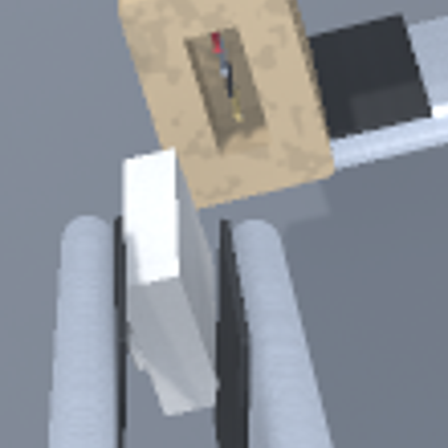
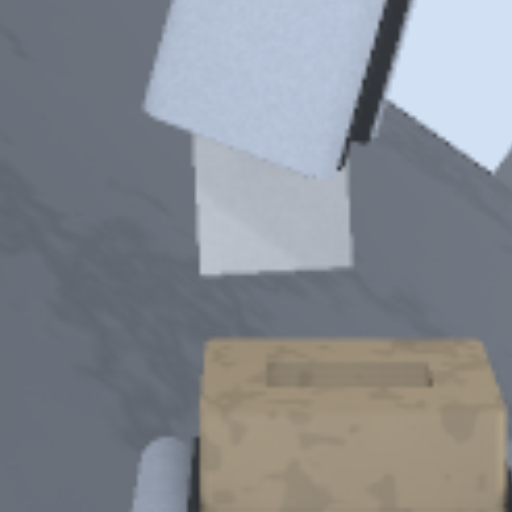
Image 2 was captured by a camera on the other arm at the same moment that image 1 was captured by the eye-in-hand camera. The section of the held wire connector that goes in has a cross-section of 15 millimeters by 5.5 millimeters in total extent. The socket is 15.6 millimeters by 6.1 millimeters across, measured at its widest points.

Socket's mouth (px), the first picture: (228, 92)
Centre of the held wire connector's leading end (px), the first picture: (168, 207)
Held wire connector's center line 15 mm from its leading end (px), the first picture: (171, 319)
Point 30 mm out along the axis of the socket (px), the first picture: (252, 294)
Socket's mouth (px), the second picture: (348, 373)
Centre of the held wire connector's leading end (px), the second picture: (276, 265)
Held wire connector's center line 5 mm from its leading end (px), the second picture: (273, 215)
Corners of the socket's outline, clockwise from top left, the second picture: (265, 361), (427, 361), (434, 386), (265, 386)
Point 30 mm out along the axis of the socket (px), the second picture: (348, 57)
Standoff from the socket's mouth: 7.3 mm
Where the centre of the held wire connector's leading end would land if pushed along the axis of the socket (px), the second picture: (276, 338)
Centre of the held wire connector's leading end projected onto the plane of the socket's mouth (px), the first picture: (166, 161)
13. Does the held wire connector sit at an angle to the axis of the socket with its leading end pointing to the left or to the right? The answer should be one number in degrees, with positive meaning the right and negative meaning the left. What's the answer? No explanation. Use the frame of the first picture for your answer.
1.4
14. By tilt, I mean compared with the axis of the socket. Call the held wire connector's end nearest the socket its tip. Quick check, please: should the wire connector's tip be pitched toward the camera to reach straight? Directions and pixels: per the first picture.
No
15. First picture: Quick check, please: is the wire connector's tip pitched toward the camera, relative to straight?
Yes
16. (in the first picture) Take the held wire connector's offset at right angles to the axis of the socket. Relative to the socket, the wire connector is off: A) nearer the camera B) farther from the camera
B
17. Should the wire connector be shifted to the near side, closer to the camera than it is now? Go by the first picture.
Yes
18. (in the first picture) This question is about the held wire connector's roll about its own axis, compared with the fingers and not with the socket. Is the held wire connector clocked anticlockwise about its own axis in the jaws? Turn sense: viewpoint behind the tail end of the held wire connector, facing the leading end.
Yes
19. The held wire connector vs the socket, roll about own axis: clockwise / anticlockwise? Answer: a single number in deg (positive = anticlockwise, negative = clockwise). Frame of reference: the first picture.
0.5
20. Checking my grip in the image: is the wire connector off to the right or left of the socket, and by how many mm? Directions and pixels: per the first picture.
Left, 7.5 mm
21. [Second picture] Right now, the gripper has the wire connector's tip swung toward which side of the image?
Right
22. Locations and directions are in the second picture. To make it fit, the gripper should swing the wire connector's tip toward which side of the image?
Left
